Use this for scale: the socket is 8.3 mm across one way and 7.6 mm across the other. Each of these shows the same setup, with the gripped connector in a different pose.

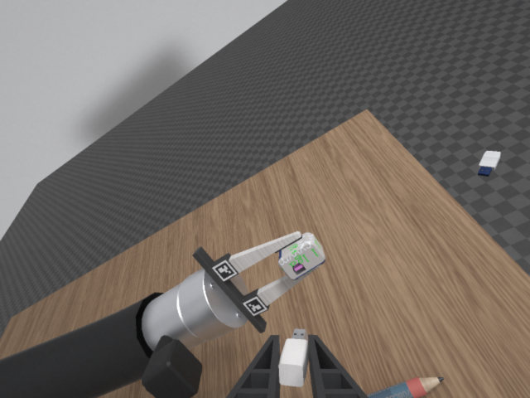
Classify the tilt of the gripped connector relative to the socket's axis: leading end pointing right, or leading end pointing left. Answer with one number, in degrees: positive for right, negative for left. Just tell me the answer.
9

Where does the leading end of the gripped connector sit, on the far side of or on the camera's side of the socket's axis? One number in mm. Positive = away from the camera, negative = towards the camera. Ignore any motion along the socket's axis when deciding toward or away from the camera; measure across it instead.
2.9

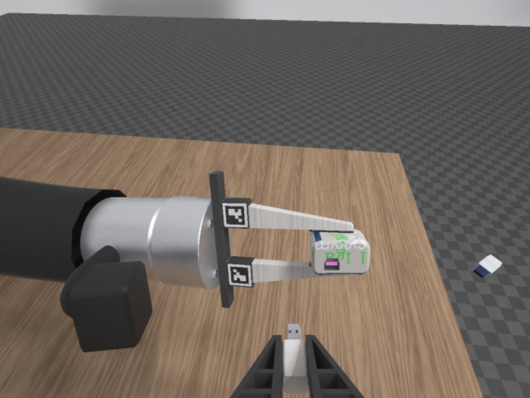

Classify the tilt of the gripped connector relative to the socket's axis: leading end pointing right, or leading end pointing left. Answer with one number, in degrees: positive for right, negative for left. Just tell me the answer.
0

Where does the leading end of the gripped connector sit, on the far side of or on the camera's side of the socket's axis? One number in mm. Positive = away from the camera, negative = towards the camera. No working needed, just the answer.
23.1
